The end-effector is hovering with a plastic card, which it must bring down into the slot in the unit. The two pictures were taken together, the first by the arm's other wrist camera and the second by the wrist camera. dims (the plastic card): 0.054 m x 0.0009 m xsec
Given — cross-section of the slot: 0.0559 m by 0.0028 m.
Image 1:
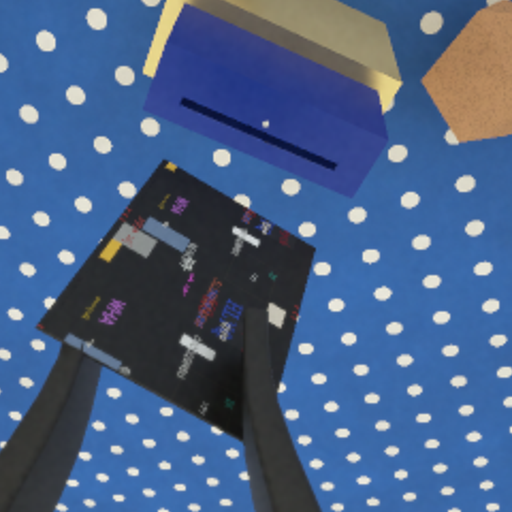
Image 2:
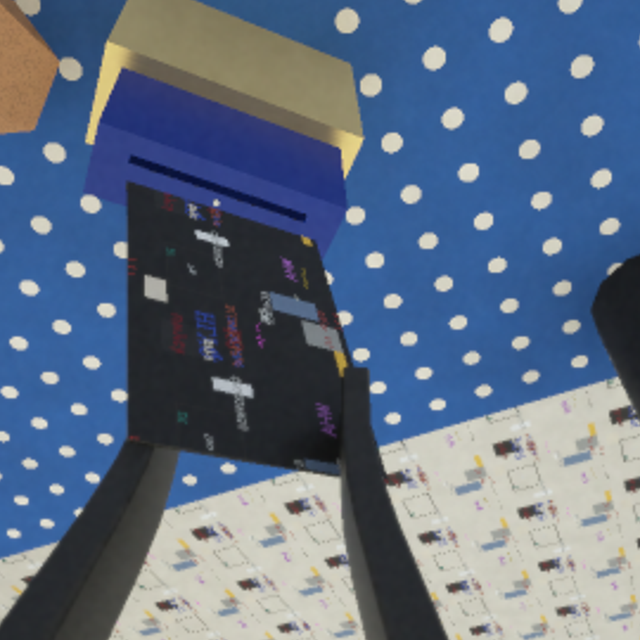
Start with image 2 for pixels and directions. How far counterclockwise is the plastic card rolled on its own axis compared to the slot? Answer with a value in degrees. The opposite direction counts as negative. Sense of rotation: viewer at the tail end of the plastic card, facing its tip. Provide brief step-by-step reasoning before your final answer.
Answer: Across its tip, its midline runs from [132, 183] to [310, 239]
Matched to the slot, that would run from [130, 189] to [313, 234]
So it's rolled about 4° clockwise
Answer: -4

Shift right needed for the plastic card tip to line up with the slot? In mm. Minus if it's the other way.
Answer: -2.3

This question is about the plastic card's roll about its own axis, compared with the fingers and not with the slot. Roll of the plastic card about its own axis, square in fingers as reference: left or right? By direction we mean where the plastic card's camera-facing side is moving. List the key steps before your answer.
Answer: Across its tip, its midline runs from [132, 183] to [310, 239]
Square in the fingers, that would run from [129, 222] to [320, 203]
So it's rolled about 27° right
Answer: Right

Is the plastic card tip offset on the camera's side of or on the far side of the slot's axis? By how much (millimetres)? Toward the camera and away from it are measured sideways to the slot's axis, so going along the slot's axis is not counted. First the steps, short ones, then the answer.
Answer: Image 2: tip at [226, 213], slot at [220, 190]
Image 1: tip at [240, 204], slot at [260, 135]
Let g be the gap along the axis, d the offset away from image 2's camera, and s the offset to the right in image 2
s ≈ 2.3 mm
In image 2 it looks 5.7 mm out along the axis: 0.48 g + 0.87 d - 0.01 s = 5.7
In image 1 it looks 21.0 mm out along the axis: 0.42 g - 0.9 d - 0.11 s = 21.0
Solving: g = 29.6 mm, d = -9.8 mm
Answer: 9.8 mm to the camera's side

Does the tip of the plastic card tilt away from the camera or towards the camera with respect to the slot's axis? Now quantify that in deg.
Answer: 1 degree towards

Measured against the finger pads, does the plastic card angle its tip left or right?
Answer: Left

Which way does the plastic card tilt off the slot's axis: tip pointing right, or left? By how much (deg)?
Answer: 9 degrees left
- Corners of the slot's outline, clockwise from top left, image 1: [182, 97], [337, 164], [333, 171], [179, 105]
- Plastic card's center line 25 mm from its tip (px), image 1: [220, 245]
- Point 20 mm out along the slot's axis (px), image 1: [256, 163]
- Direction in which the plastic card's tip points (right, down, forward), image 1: [0.25, -0.58, 0.77]
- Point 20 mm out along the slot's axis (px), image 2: [216, 224]
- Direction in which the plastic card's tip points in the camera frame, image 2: [-0.17, -0.71, 0.69]
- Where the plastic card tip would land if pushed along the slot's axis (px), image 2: [231, 161]
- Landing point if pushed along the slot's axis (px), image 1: [246, 160]
